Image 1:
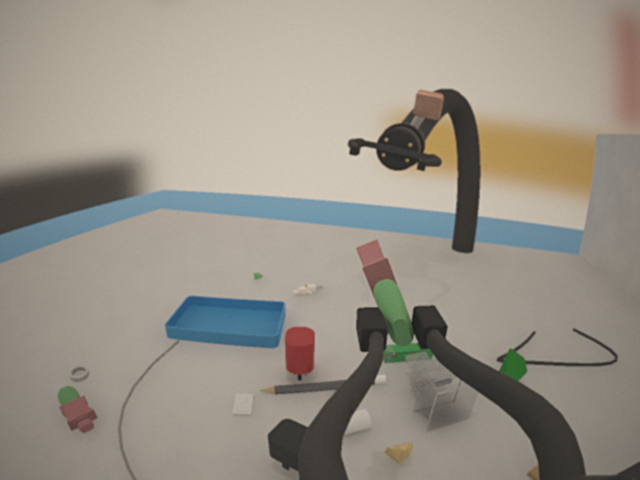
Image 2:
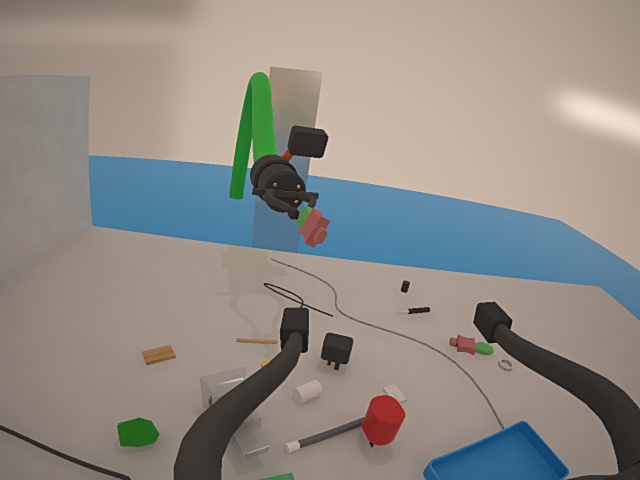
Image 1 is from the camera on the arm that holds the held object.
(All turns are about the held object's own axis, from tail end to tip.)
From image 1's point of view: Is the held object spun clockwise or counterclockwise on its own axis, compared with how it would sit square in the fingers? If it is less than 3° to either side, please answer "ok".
Counterclockwise
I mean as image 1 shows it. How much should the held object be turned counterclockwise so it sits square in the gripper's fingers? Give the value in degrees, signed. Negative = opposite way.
-22.8
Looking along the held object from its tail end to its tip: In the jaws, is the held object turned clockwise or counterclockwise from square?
Counterclockwise
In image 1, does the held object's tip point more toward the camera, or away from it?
Away
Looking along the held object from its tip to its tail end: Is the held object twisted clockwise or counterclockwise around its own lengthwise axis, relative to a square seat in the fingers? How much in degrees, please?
22.8° clockwise
